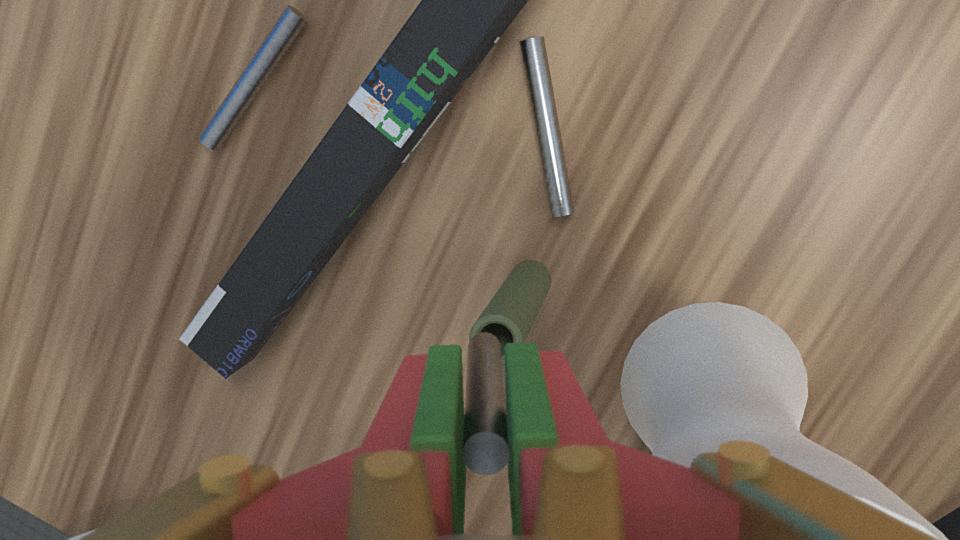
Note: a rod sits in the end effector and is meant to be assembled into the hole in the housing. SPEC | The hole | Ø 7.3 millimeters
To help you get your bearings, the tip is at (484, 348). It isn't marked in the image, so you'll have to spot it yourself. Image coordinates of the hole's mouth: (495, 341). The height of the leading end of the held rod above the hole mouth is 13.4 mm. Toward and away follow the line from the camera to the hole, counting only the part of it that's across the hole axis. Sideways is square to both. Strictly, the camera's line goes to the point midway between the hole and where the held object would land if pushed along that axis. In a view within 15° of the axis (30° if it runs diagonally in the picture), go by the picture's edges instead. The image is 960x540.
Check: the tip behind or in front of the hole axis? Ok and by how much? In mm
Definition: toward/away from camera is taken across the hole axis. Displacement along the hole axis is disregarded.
in front, 2.9 mm
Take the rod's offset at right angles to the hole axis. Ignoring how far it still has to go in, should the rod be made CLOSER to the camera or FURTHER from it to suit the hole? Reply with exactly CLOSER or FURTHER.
FURTHER
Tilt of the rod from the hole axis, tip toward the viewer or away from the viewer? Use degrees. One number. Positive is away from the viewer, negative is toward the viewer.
6
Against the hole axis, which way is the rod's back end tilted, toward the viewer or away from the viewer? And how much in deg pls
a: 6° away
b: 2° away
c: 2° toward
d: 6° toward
d
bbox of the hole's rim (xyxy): [477, 324, 512, 358]
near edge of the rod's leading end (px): (492, 334)
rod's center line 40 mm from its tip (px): (485, 441)
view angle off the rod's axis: 18°
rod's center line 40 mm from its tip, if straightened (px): (426, 442)
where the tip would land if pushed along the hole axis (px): (497, 326)
